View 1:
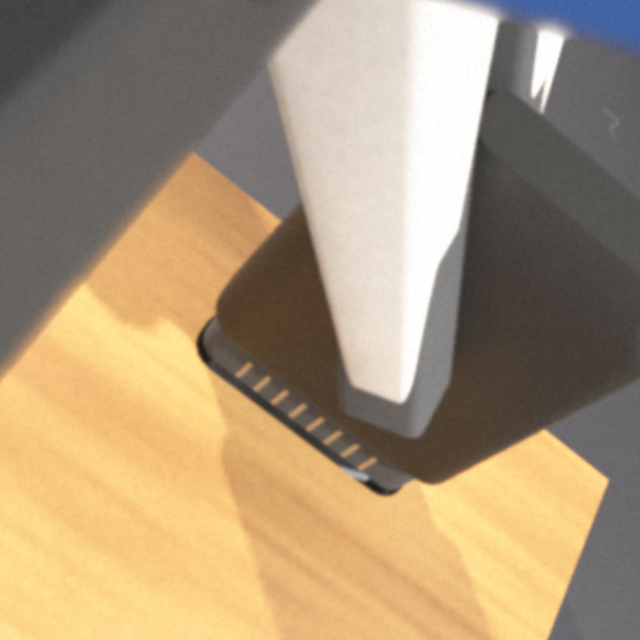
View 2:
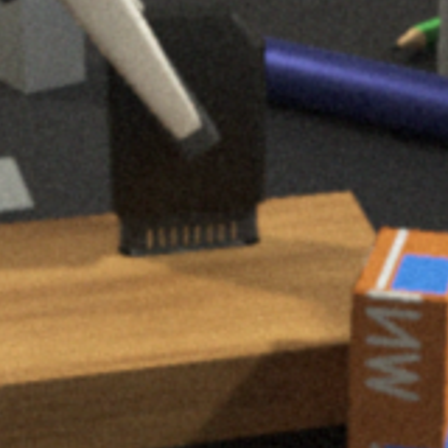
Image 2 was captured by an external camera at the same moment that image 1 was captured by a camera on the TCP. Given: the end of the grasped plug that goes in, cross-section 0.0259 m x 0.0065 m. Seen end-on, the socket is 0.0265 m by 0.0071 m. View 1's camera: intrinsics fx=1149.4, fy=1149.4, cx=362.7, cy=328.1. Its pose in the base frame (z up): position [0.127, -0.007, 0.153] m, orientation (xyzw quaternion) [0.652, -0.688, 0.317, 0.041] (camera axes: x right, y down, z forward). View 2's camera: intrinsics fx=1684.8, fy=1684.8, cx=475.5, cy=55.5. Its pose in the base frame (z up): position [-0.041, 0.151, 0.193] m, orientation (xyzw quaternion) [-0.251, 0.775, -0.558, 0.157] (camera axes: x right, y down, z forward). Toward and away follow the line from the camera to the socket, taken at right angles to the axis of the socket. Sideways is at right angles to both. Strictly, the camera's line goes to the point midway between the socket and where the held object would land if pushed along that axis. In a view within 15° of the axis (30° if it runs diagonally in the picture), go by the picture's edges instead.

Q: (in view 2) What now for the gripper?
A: It's lined up and straight, so push it straight in.
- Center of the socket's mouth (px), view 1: x=306, y=405
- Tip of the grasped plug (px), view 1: x=311, y=400
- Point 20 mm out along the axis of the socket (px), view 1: x=403, y=330
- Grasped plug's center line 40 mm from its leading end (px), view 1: x=543, y=222
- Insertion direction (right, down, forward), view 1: [-0.47, 0.38, 0.80]
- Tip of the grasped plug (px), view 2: x=189, y=238
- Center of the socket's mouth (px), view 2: x=189, y=244
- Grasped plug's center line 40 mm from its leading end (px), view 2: x=185, y=38
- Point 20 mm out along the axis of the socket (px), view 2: x=187, y=145
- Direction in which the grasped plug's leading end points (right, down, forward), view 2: [-0.04, 0.94, 0.33]
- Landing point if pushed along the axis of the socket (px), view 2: x=189, y=243
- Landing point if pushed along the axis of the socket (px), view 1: x=307, y=404
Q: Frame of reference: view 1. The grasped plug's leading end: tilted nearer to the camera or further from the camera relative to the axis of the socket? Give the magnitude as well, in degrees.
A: 0°
